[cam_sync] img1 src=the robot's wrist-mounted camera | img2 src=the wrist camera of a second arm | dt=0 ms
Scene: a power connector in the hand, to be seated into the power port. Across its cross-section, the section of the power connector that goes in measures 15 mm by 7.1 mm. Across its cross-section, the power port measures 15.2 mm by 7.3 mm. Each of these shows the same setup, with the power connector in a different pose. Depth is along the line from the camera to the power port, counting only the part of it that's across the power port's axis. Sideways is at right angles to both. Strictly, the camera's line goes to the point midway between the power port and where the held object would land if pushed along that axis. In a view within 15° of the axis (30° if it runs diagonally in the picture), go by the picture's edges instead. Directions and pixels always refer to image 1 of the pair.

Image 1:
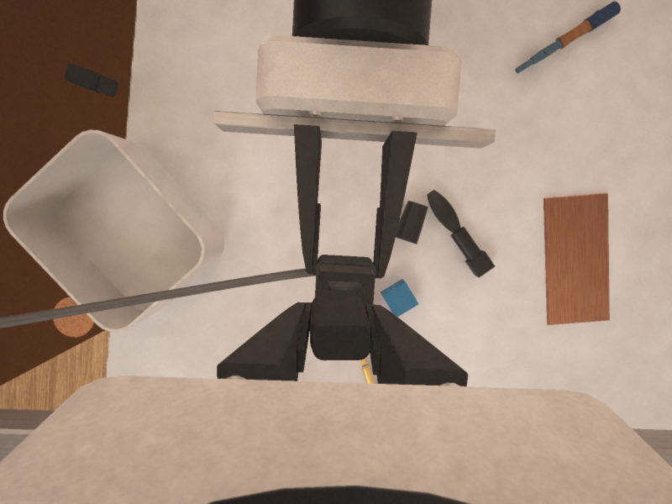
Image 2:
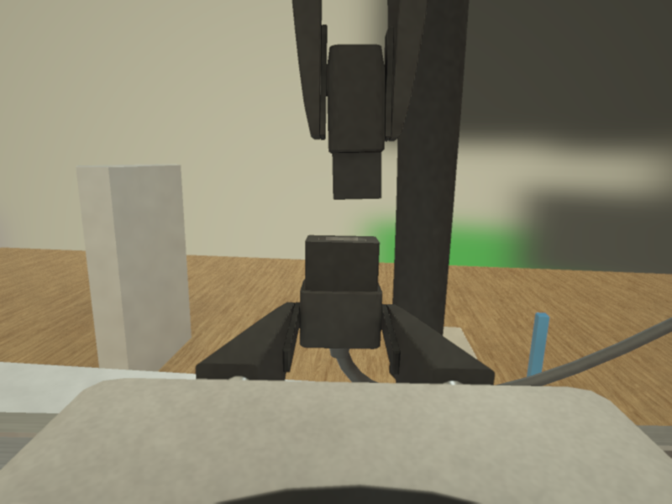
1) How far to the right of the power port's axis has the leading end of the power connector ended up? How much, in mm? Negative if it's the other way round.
-4.3

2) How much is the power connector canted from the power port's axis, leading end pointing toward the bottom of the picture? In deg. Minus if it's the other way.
0
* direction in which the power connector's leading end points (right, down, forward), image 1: [-0.04, -0.15, 0.99]

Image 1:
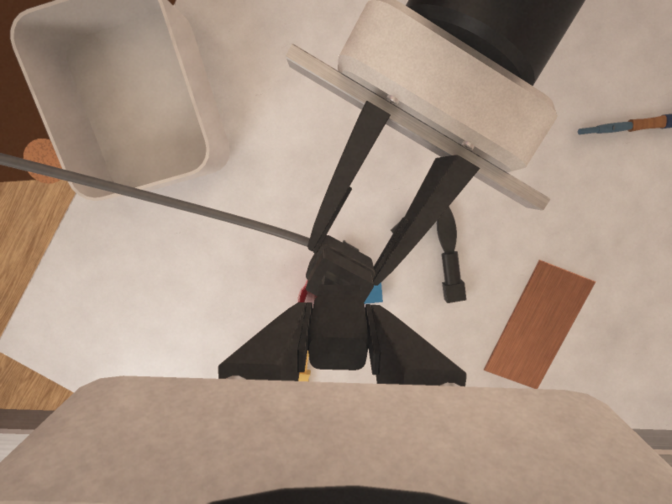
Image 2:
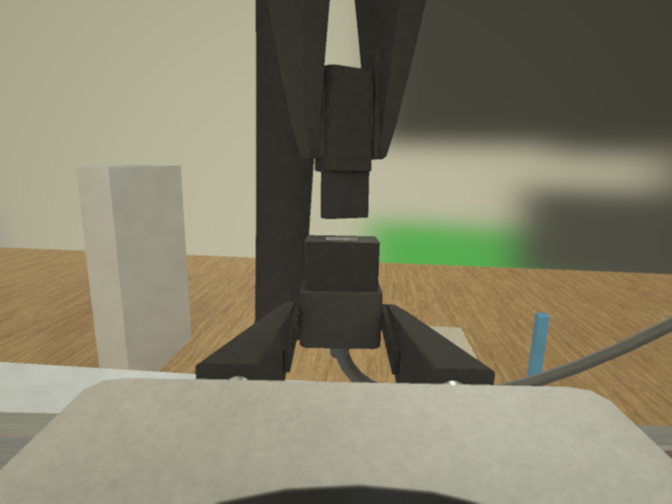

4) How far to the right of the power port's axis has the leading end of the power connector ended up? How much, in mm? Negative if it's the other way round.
0.0

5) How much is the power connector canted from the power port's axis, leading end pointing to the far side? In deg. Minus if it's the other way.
-1
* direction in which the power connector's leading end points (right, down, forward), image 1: [0.02, -0.27, 0.96]

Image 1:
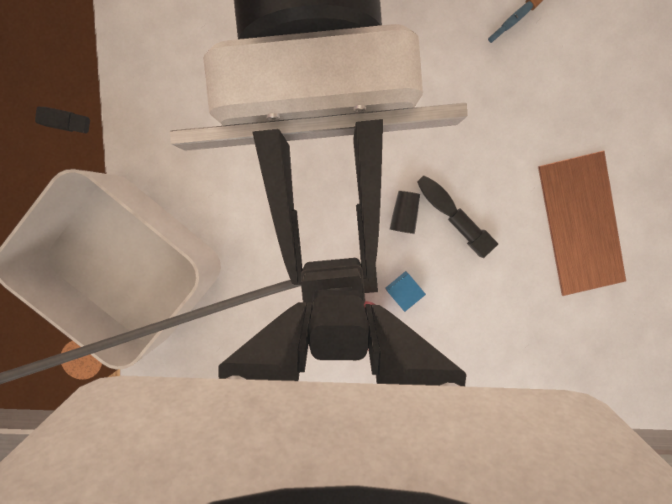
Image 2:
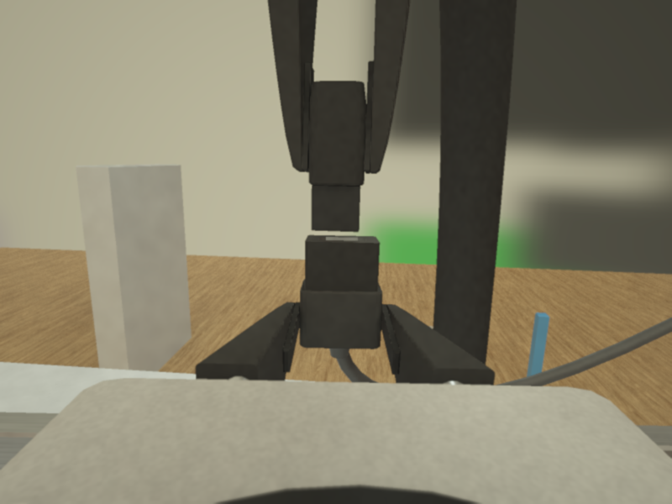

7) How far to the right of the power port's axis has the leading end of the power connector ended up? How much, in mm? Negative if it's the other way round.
2.1

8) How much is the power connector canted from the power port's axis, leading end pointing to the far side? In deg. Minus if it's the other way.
0
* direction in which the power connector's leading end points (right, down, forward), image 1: [0.00, -0.15, 0.99]

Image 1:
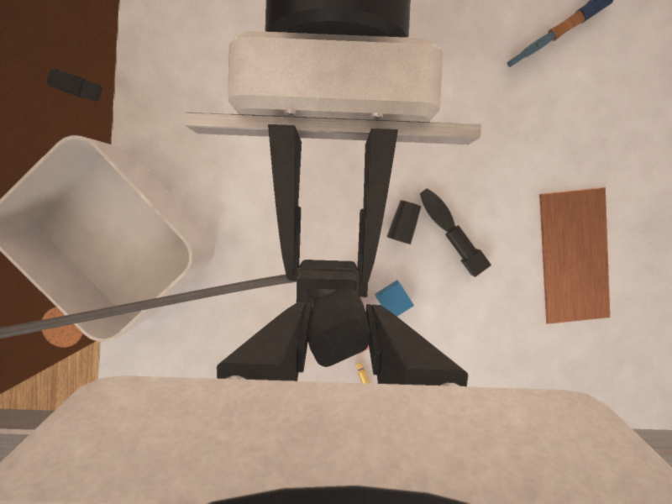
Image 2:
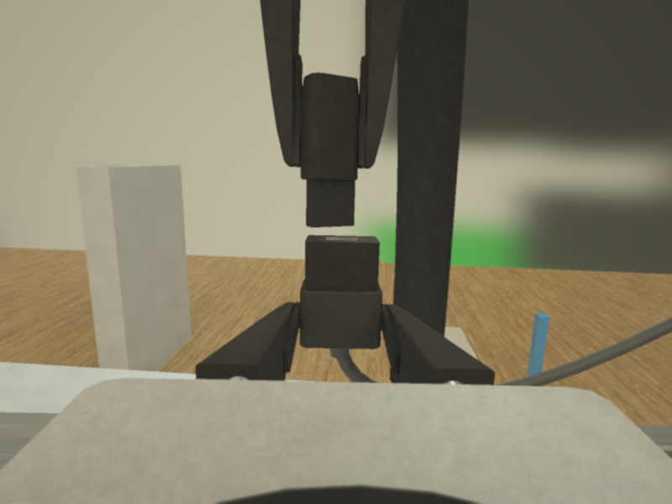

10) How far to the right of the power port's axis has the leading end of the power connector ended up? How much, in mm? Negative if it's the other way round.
4.5

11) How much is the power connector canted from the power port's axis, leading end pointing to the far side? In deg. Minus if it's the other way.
0
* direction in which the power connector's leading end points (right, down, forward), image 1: [0.00, -0.15, 0.99]

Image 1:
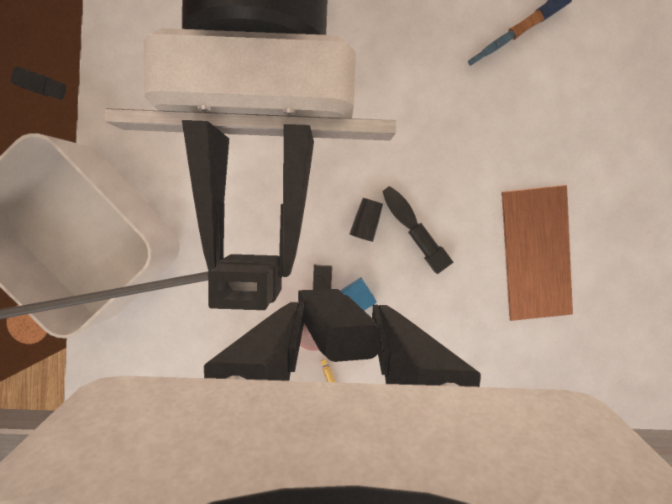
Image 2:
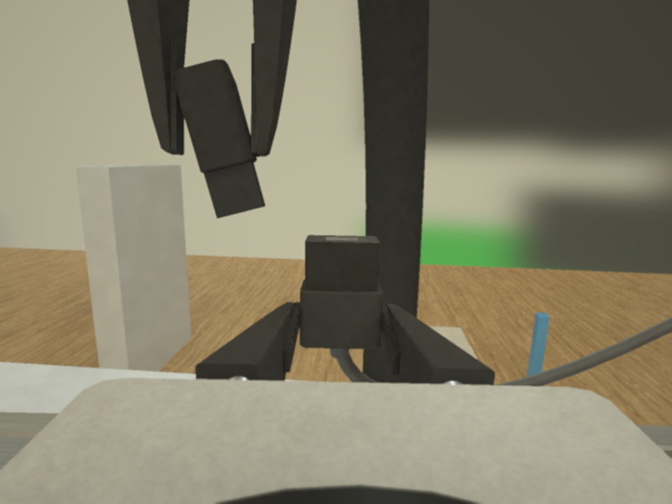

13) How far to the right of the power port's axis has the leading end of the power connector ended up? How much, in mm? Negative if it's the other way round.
28.1
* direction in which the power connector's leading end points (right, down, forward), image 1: [-0.26, -0.17, 0.95]

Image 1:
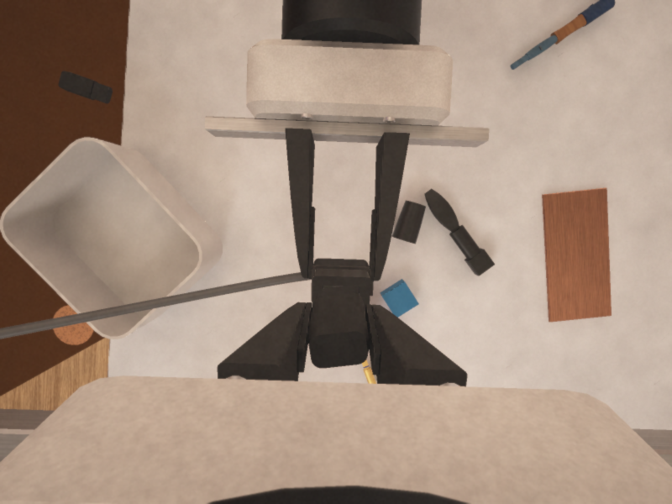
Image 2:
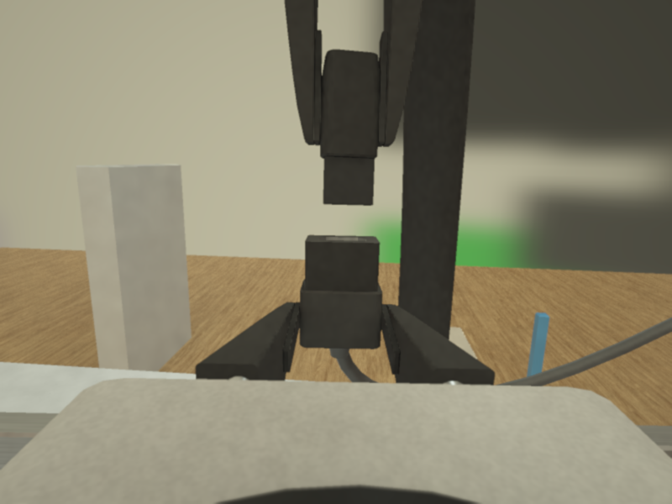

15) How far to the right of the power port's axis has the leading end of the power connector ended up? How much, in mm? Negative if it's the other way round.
-1.1

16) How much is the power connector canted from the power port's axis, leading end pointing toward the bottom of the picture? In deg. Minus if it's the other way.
-4
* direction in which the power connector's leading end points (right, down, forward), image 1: [0.01, -0.23, 0.97]
